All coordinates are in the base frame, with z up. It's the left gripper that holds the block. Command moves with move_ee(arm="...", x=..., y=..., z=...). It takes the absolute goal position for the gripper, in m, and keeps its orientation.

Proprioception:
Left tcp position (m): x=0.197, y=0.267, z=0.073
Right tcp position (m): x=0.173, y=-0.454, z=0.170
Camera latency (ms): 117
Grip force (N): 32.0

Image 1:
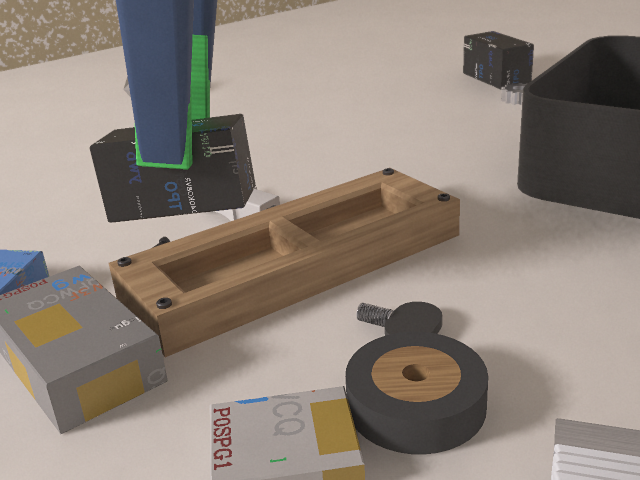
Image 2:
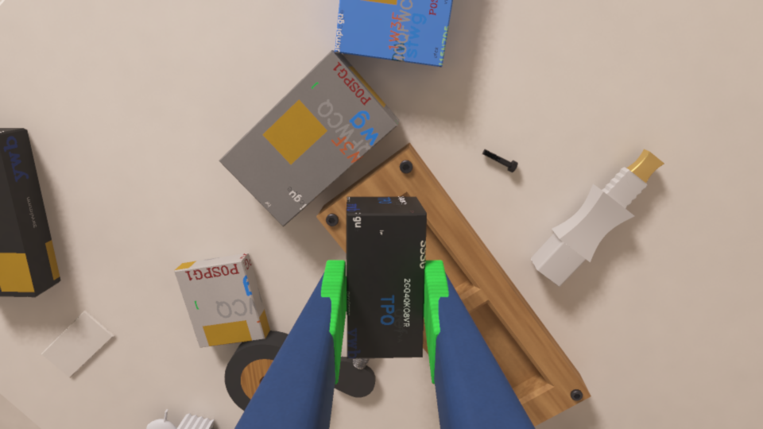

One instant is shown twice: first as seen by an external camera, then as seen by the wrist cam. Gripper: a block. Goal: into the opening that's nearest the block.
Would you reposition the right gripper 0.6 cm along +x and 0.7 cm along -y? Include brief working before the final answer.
Now at x=0.173, y=-0.454, z=0.170
Move by x=0.006, y=-0.007, z=0.000
x: 0.173 + 0.006 = 0.179
y: -0.454 - 0.007 = -0.461
z: 0.170 + 0.000 = 0.170
So: move_ee(arm="right", x=0.179, y=-0.461, z=0.170)
